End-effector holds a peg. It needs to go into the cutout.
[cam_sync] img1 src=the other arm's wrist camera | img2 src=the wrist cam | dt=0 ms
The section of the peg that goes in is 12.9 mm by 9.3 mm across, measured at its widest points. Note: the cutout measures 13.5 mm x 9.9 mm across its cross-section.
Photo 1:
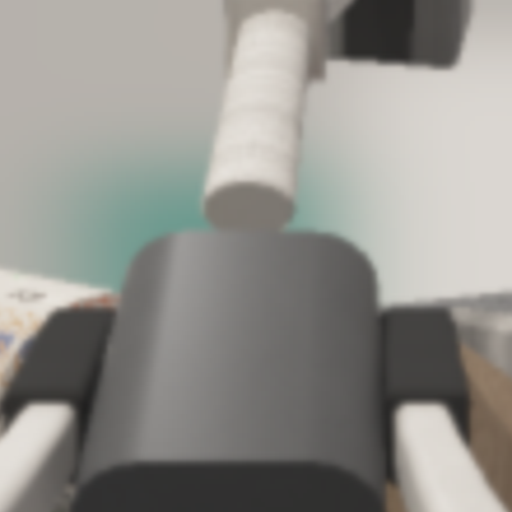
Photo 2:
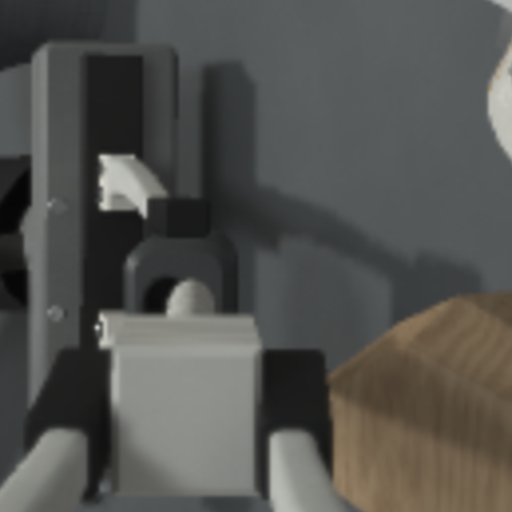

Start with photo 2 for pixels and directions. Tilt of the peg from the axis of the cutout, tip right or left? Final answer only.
Left
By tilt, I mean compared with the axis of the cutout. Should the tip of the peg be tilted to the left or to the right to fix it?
The tip should be tilted to the right.
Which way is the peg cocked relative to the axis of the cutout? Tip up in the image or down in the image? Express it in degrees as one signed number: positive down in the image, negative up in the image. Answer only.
-1
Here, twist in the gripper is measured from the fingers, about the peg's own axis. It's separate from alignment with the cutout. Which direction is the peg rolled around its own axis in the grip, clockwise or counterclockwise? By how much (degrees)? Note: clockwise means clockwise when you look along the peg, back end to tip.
0°
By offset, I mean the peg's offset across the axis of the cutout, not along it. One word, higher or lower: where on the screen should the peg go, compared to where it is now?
lower
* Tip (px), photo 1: (248, 209)
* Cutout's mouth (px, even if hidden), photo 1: (256, 289)
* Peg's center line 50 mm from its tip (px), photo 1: (269, 68)
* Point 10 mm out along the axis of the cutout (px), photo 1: (260, 242)
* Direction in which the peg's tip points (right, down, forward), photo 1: [-0.01, 0.37, -0.93]
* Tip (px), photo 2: (191, 312)
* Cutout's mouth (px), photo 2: (166, 308)
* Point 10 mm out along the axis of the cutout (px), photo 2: (162, 314)
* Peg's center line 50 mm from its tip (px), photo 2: (189, 358)
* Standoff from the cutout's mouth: 0.0297 m
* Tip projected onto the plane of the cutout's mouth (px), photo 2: (200, 295)
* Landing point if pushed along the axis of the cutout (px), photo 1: (233, 340)
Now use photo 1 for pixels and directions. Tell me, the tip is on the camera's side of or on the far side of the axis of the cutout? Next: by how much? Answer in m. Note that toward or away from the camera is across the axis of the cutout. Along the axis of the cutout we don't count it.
Far side, 0.0077 m
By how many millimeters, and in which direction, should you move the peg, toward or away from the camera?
7.7 mm toward the camera
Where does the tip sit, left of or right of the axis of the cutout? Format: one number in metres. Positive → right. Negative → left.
-0.0020
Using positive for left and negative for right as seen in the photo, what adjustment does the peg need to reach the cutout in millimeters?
-2.0 mm
